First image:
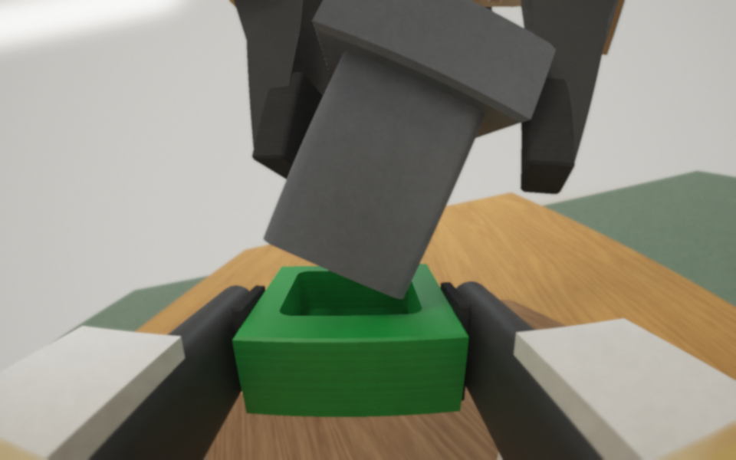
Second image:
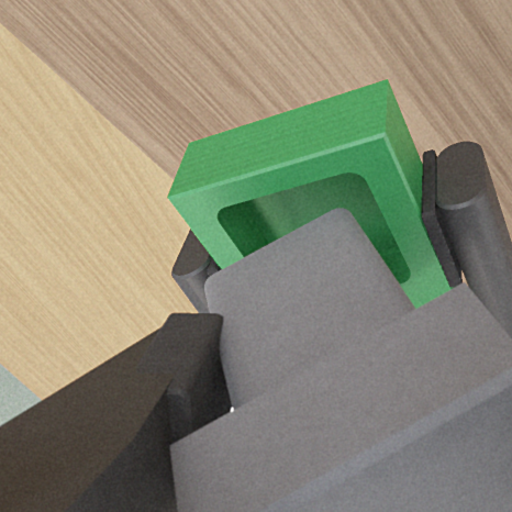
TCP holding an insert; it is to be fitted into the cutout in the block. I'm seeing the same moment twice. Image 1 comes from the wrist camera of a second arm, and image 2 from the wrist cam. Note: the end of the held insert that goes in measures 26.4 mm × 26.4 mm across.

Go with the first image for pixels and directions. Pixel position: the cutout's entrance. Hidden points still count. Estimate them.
(351, 289)
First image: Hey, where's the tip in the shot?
(337, 255)
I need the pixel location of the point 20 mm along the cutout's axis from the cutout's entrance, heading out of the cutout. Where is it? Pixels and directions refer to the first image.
(349, 195)
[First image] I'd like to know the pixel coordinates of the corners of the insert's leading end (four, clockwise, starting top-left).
(259, 239), (289, 221), (392, 266), (405, 302)
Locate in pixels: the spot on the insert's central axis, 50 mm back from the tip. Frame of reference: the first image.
(436, 32)
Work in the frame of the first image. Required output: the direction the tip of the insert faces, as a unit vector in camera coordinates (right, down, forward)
[-0.40, 0.91, 0.12]
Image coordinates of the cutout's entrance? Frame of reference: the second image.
(317, 247)
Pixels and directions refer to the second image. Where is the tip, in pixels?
(307, 299)
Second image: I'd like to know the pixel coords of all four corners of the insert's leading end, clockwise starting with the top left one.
(198, 282), (346, 202), (400, 313), (272, 384)
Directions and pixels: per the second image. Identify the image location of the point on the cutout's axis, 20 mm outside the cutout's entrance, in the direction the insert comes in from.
(304, 338)
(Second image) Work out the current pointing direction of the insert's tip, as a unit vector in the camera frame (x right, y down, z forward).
[-0.33, -0.49, 0.80]
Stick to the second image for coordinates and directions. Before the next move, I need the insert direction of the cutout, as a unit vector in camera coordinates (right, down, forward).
[0.04, -0.70, 0.72]
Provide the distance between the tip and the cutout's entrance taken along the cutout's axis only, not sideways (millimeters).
8.5 mm
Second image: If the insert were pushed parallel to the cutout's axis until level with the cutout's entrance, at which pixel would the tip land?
(312, 263)
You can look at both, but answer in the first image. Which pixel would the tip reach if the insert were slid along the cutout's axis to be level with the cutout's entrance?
(339, 295)
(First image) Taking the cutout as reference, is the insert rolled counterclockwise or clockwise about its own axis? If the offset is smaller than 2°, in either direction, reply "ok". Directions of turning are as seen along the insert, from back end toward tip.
ok
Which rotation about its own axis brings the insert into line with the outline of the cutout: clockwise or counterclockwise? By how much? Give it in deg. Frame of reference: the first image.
counterclockwise, 1.1°
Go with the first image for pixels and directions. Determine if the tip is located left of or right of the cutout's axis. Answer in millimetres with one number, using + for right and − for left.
-2.7
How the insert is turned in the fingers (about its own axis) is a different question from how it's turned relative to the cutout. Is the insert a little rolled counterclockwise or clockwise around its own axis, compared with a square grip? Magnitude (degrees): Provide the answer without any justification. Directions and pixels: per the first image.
counterclockwise, 22.3°
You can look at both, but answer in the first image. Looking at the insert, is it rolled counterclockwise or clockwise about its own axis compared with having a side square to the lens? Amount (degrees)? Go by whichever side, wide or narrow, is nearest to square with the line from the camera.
counterclockwise, 1.1°
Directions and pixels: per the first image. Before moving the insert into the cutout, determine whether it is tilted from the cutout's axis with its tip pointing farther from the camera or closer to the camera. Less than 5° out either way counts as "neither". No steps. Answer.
neither
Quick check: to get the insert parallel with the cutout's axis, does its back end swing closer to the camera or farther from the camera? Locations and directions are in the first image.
closer
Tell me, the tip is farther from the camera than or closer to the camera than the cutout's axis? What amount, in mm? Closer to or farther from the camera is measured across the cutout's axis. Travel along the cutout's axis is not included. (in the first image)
closer, 3.2 mm
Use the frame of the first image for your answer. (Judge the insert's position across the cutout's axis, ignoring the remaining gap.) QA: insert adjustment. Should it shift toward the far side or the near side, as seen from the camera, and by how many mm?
Far side, 3.2 mm
